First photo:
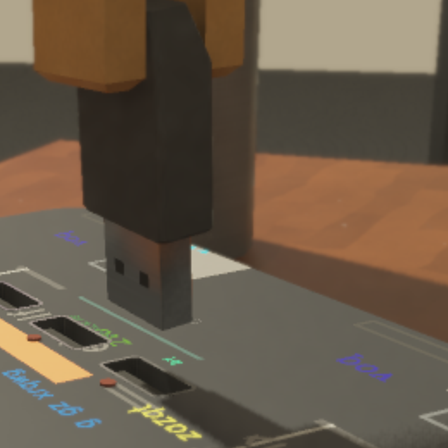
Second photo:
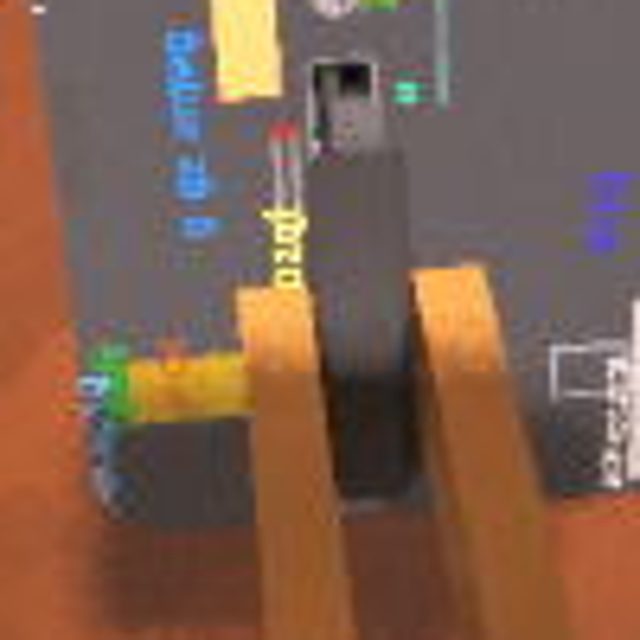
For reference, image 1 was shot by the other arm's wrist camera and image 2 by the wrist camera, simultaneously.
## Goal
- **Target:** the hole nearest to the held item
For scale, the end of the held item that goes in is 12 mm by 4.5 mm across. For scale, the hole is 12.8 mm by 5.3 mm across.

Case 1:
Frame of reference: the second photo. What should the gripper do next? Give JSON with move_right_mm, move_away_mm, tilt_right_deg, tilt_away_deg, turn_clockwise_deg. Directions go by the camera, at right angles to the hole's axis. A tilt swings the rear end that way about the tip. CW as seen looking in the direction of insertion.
{"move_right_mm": -1.1, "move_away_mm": 0.8, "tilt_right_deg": 5, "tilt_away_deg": -3, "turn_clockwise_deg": 2}
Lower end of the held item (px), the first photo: [148, 311]
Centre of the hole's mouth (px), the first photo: [146, 376]
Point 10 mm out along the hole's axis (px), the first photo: [146, 299]
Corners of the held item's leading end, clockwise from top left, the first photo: [106, 300], [136, 291], [193, 322], [161, 332]
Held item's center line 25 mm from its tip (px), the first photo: [142, 112]
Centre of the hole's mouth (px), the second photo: [344, 125]
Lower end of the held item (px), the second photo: [362, 158]
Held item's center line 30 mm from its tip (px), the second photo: [367, 373]
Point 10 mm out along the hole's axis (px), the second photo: [354, 179]
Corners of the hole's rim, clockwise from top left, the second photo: [310, 63], [370, 59], [376, 185], [318, 190]
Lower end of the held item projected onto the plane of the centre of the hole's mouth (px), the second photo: [354, 115]
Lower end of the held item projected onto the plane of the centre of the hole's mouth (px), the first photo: [148, 372]
